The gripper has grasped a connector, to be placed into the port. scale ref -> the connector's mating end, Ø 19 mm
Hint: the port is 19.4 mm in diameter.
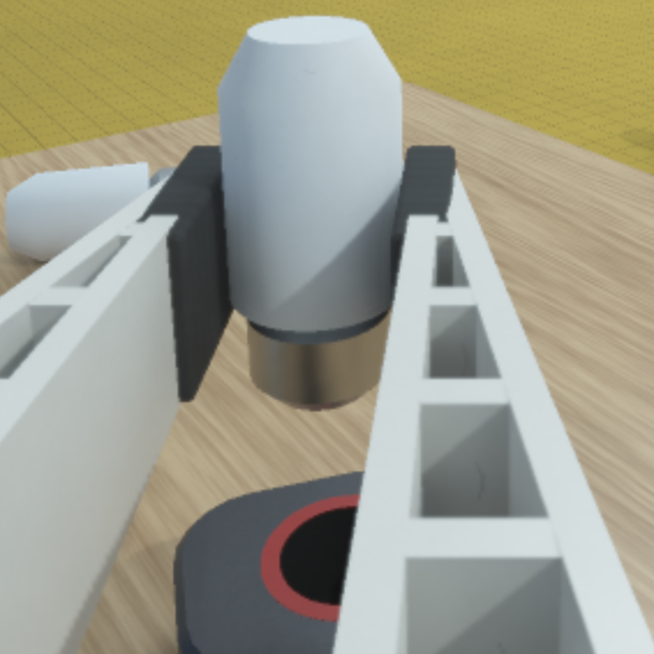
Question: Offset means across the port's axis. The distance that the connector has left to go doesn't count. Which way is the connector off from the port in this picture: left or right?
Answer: left
